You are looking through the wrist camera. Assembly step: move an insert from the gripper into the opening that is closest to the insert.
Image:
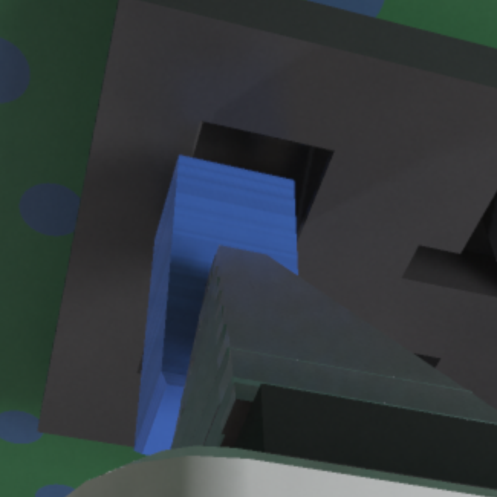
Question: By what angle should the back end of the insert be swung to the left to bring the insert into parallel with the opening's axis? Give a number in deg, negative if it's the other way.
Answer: -1.9
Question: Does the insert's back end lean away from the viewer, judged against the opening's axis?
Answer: yes
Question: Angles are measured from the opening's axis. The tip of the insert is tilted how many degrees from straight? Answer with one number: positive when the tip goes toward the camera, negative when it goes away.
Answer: +4.9°
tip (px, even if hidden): (221, 206)
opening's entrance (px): (249, 191)
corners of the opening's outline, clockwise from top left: (202, 123), (331, 152), (290, 252), (172, 228)
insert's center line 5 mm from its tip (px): (221, 228)
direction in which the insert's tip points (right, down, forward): [0.03, -0.77, 0.64]
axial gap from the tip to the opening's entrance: 2.9 mm
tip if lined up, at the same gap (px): (249, 202)
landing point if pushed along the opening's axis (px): (221, 195)
